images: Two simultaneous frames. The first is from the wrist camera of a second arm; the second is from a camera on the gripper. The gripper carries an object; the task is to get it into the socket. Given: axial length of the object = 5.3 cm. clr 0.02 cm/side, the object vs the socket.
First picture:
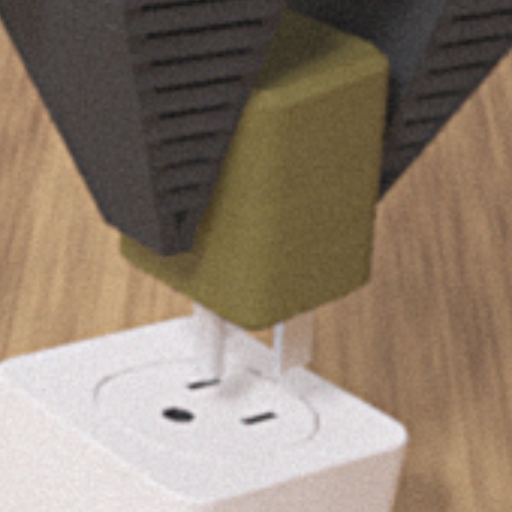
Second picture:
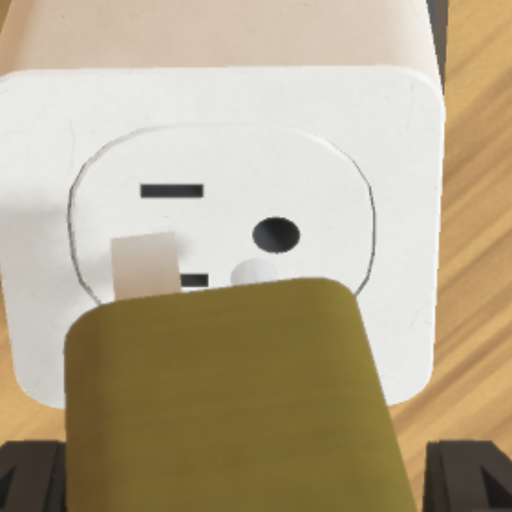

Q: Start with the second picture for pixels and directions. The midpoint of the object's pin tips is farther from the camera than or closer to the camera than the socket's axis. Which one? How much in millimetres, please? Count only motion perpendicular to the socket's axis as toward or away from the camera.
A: 2.2 mm closer
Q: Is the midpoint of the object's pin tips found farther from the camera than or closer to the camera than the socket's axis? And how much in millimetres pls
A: 2.2 mm closer
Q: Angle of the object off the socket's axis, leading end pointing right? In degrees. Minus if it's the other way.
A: -9
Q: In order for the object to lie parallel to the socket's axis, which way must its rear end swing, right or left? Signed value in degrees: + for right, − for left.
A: -9
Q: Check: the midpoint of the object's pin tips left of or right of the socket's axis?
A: Left
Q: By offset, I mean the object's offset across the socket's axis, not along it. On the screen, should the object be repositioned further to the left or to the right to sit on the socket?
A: It should be repositioned further to the right.
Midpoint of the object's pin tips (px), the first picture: (237, 361)
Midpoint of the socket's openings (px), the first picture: (206, 407)
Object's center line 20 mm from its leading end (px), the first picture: (243, 245)
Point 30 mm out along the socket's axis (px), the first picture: (238, 228)
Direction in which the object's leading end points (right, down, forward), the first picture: [0.07, 0.84, 0.53]
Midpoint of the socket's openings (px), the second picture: (222, 236)
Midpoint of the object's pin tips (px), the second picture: (195, 279)
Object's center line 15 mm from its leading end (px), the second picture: (213, 401)
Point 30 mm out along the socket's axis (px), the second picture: (208, 483)
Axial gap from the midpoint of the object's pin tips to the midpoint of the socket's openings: 8.6 mm
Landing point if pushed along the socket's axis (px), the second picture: (200, 219)
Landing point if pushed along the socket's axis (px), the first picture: (228, 411)
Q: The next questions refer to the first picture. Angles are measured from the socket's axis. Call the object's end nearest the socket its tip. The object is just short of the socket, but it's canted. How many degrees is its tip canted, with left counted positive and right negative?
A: -6°
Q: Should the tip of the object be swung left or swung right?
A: It should be swung left.
